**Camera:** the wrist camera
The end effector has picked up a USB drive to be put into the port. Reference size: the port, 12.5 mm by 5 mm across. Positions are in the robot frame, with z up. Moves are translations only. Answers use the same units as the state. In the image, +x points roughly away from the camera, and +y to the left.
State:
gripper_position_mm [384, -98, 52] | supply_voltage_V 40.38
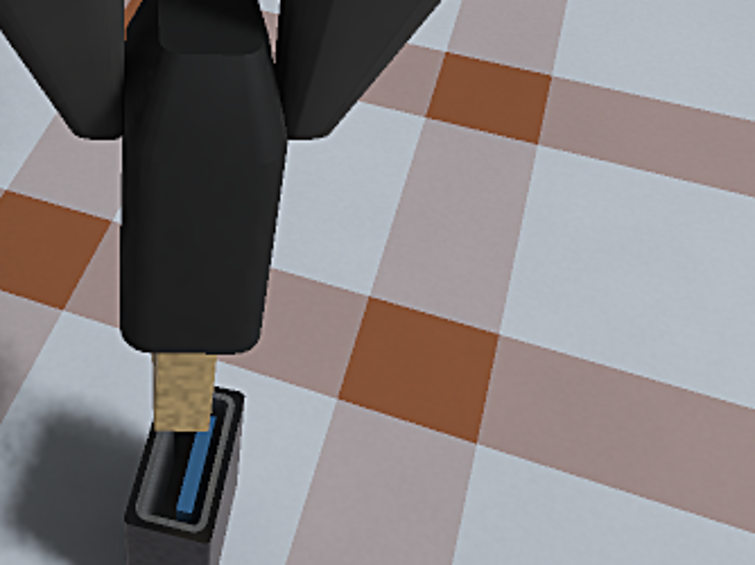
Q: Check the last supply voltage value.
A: 40.38 V
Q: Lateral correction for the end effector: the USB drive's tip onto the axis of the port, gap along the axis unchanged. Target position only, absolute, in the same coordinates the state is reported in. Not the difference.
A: [381, -99, 52]
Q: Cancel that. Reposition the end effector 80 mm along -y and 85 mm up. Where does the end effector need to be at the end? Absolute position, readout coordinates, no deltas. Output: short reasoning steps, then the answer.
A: Now at [384, -98, 52]
Move by [0, -80, 85]
x: 384 + 0 = 384
y: -98 - 80 = -178
z: 52 + 85 = 137
Answer: [384, -178, 137]
